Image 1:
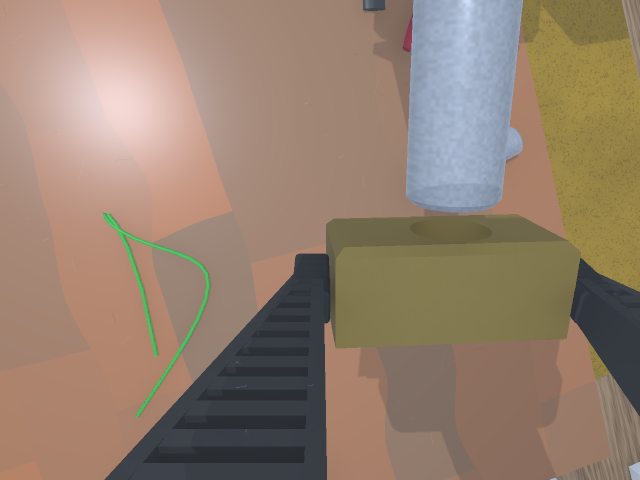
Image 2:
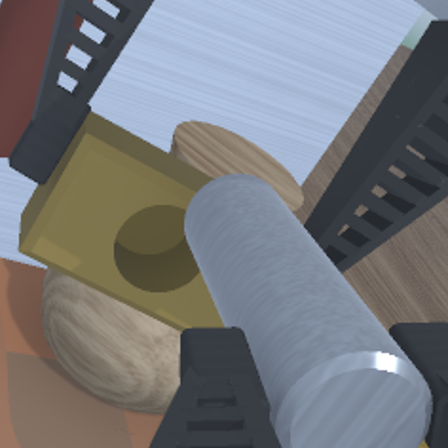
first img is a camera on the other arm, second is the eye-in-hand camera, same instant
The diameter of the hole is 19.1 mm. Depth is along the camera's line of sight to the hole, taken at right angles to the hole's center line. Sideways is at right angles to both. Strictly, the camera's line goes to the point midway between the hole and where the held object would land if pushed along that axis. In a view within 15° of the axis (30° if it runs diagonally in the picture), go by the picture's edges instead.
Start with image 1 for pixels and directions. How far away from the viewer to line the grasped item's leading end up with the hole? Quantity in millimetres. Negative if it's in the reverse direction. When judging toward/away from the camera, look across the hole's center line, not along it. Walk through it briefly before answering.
Image 1: tip at (452, 202), hole at (449, 229)
Image 2: tip at (232, 219), hole at (161, 249)
Let g be the gap along the axis, d the offset away from image 1's camera, and s the offset to the right in image 1
s ≈ 0.0 mm
In image 1 it looks 5.5 mm out along the axis: 0.96 g + 0.27 d = 5.5
In image 2 it looks 14.3 mm across the axis (right is positive): -0.92 d - 0.4 s = 14.3
Solving: g = 10.1 mm, d = -15.5 mm
Answer: +15.5

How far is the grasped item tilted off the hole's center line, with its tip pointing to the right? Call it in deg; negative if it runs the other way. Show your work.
Tip at (452, 202)
30 mm back along its center line: (463, 40)
If it were straight, that would be at (464, 41)
The difference has a component of 0.9 px to the left
At about 5.75 px/mm, that's 0.9 / 5.75 = 0.2 mm
Its tail end leans asin(0.2 / 30) = 0° that way
Answer: 0

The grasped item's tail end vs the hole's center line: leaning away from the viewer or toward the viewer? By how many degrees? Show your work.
If it were straight, the grasped item would be seen about 78° from end-on
It's seen about 76° from end-on
Its tail end leans 78 - 76 = 2° toward the viewer, so its tip points away from the viewer
Answer: 2° toward
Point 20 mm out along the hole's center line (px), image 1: (456, 144)
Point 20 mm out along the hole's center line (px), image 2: (173, 293)
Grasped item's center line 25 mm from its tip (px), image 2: (265, 273)
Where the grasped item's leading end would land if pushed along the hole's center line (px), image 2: (222, 200)
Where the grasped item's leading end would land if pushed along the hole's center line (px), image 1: (448, 249)
